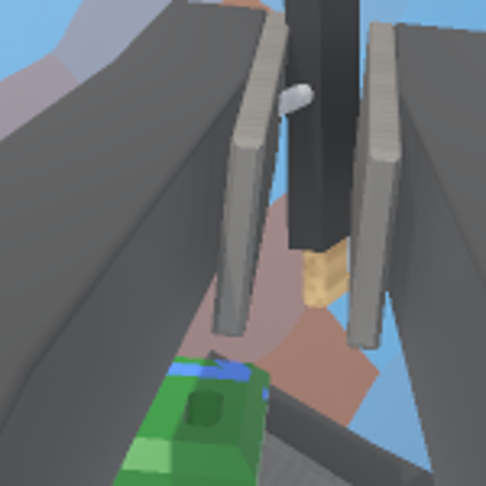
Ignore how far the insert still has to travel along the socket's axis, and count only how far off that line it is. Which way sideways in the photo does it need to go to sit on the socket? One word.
left
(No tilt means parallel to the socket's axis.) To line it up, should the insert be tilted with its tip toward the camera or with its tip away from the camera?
Tilt it 5° with its tip away from the camera.
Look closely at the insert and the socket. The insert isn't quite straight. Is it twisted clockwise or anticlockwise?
clockwise
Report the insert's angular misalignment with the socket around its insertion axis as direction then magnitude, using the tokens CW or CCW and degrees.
CW 25
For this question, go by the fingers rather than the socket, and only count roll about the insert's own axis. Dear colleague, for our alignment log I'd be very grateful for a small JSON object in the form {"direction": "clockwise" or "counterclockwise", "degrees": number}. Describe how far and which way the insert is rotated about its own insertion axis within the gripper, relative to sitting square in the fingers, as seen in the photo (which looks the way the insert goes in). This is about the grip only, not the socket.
{"direction": "clockwise", "degrees": 26}
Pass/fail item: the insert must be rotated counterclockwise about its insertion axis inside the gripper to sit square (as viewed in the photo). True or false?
True
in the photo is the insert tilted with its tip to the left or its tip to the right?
right
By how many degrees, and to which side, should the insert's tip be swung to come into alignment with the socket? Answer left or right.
7 degrees, left
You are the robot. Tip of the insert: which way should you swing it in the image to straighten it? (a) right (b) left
b
